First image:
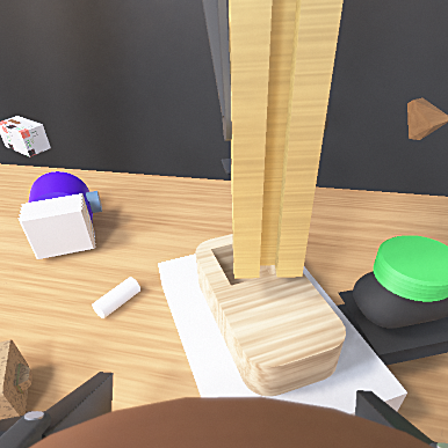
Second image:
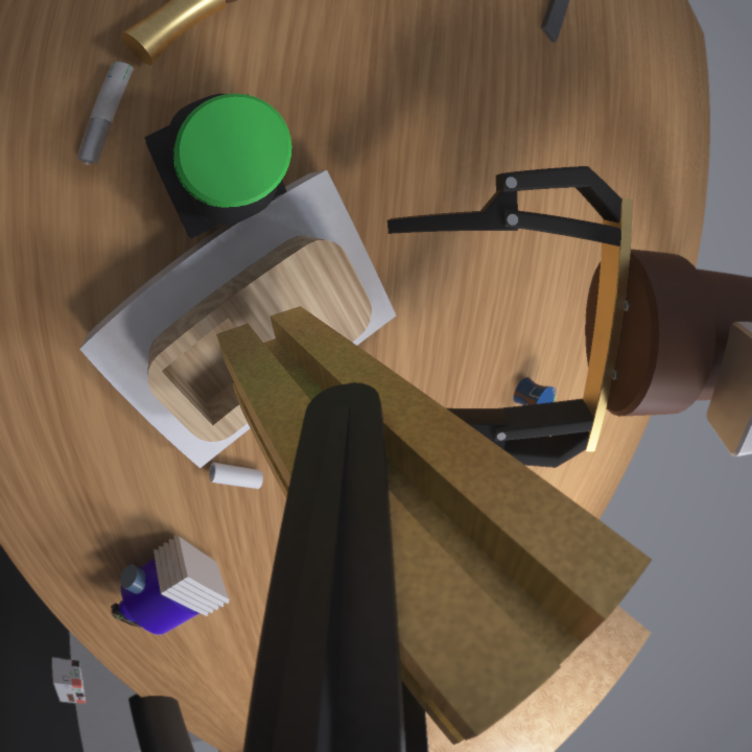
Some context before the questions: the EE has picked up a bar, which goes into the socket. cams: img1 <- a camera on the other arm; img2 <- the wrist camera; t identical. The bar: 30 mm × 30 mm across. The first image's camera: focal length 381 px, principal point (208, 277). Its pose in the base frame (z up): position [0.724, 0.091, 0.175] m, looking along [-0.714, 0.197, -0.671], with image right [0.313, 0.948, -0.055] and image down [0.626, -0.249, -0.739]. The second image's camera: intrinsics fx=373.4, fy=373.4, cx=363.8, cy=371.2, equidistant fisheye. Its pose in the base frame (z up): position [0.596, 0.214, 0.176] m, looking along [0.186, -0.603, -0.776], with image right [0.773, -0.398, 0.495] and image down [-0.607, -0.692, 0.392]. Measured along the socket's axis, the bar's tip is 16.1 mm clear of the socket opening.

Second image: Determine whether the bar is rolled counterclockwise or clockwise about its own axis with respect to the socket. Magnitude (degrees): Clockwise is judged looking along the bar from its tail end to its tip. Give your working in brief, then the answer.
Across its tip, its midline runs from (228, 374) to (308, 345)
Matched to the socket, that would run from (235, 385) to (303, 333)
So it's rolled about 19° clockwise
=> Clockwise, 19°

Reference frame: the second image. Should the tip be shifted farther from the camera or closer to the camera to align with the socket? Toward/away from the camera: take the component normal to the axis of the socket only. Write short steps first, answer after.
The second image: tip at (269, 359), socket at (219, 374)
The first image: tip at (265, 256), socket at (248, 259)
Let g be the gap along the axis, d the offset away from the second image's camera, and s the offset to the right in the second image
s ≈ 18.8 mm
In the second image it looks 1.7 mm out along the axis: 0.43 g + 0.89 d - 0.13 s = 1.7
In the first image it looks 1.4 mm out along the axis: 0.77 g - 0.17 d - 0.61 s = 1.4
Solving: g = 16.0 mm, d = -3.1 mm
=> Farther

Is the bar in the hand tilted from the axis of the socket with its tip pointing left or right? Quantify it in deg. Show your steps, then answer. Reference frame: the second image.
Tip at (269, 359)
50 mm back along its center line: (330, 436)
If it were straight, that would be at (330, 436)
The difference has a component of 0.0 px right
At about 4.17 px/mm, that's 0.0 / 4.17 = 0.0 mm
Its tail end leans asin(0.0 / 50) = 0° that way
=> 0°

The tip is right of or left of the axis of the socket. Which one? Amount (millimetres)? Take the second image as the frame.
Right, 18.8 mm

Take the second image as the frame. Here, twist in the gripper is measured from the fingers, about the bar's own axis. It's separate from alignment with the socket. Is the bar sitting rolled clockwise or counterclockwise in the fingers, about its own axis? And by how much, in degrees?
Clockwise, 5°
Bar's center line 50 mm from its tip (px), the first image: (270, 156)
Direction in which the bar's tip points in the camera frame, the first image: [0.05, 0.74, 0.67]
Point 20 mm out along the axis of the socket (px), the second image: (229, 398)
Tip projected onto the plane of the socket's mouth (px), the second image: (257, 343)
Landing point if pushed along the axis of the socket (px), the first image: (263, 281)
